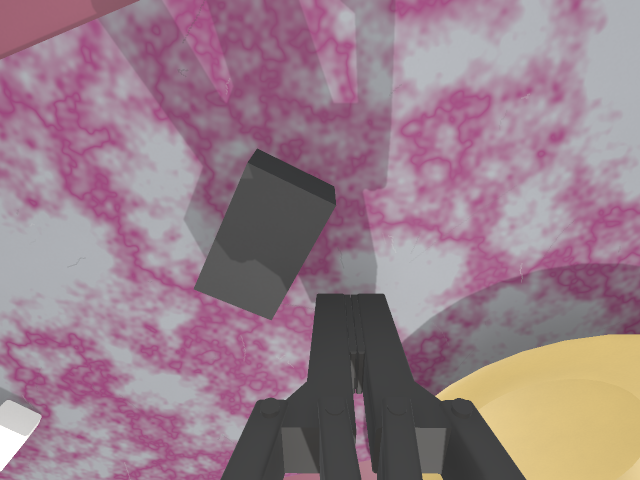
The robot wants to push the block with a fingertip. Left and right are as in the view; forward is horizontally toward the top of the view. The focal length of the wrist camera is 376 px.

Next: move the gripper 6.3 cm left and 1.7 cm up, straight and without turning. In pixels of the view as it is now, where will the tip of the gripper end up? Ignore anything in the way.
(158, 345)

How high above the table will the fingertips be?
2.5 cm

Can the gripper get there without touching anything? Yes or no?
No

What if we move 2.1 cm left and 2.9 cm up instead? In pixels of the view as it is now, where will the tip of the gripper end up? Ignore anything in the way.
(284, 372)

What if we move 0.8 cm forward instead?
(350, 294)

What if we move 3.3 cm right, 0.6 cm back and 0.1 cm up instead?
(437, 327)
